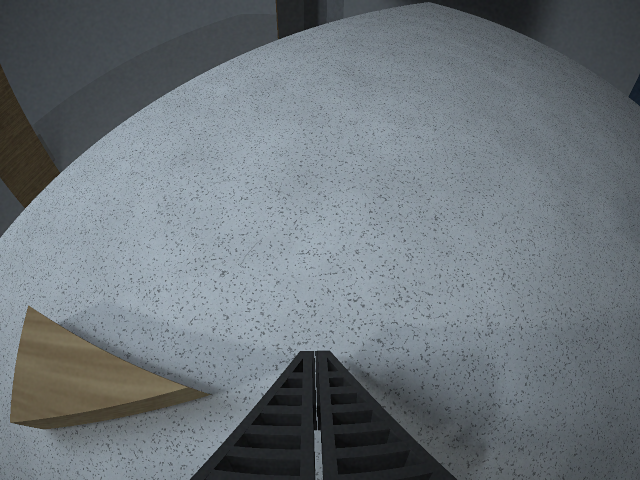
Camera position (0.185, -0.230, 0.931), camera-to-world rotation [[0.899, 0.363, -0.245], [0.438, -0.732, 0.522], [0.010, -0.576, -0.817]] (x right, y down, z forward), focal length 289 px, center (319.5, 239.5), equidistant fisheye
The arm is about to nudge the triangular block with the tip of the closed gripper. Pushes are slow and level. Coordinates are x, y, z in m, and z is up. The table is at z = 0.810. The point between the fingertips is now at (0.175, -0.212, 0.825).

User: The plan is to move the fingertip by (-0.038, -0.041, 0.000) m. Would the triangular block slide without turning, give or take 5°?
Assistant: Yes.
